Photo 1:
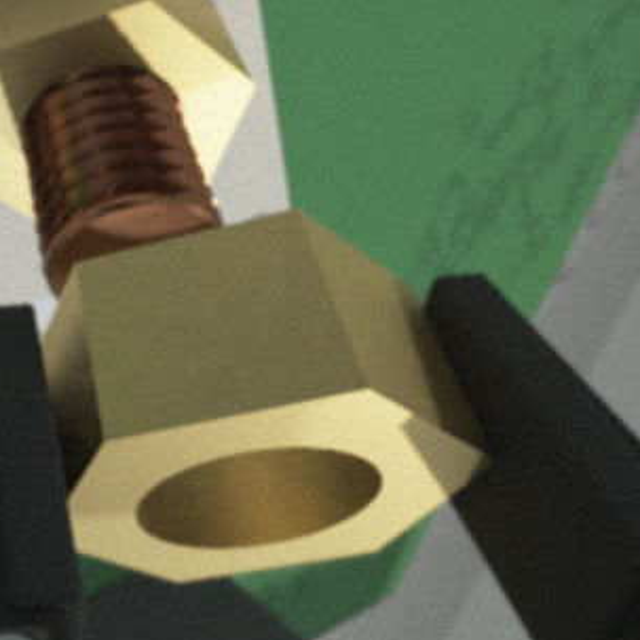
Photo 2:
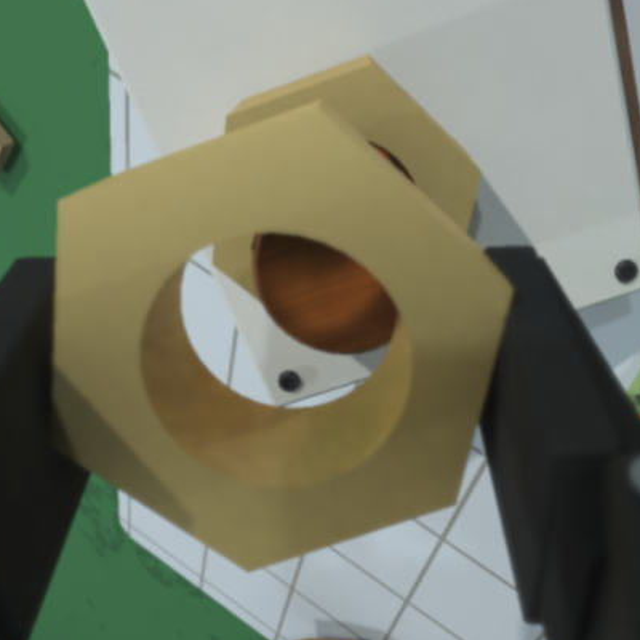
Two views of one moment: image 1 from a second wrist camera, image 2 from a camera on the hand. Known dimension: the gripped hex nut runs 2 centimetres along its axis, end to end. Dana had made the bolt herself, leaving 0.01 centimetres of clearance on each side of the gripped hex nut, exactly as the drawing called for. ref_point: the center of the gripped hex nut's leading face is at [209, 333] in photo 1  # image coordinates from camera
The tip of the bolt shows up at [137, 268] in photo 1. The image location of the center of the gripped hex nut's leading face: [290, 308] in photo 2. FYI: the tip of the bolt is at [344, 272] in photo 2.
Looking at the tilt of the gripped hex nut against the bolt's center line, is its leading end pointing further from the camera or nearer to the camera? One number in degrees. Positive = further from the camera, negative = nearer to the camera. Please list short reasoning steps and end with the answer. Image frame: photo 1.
If it were straight, the gripped hex nut would be seen about 54° from end-on
It's seen about 58° from end-on
Its tail end leans 58 - 54 = 4° further from the camera, so its leading end points nearer to the camera
Final answer: -4
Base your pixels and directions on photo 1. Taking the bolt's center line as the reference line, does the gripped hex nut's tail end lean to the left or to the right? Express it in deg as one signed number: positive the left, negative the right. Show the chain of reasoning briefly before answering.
Leading end at [209, 333]
20 mm back along its center line: [255, 499]
If it were straight, that would be at [260, 491]
The difference has a component of 6.8 px to the left
At about 10.34 px/mm, that's 6.8 / 10.34 = 0.7 mm
Its tail end leans asin(0.7 / 20) = 2° that way, so its leading end points to the right
Final answer: 2
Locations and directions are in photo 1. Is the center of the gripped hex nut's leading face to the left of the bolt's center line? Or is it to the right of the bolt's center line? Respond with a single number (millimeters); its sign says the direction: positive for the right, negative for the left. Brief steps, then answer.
Leading end at [209, 333], bolt at [137, 268]
Gap along the axis ≈ 11.2 mm
Pushed straight on, it lands at [187, 262]
Its miss has a component of 49.0 px to the right
Scale that way ≈ 8.21 px/mm
Offset = 49.0 / 8.21 = 6.0 mm
Final answer: 6.0
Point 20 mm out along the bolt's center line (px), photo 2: [344, 330]
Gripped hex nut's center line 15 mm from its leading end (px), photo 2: [282, 350]
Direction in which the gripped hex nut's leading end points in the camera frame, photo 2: [-0.09, -0.43, 0.90]
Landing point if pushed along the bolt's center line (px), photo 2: [296, 277]
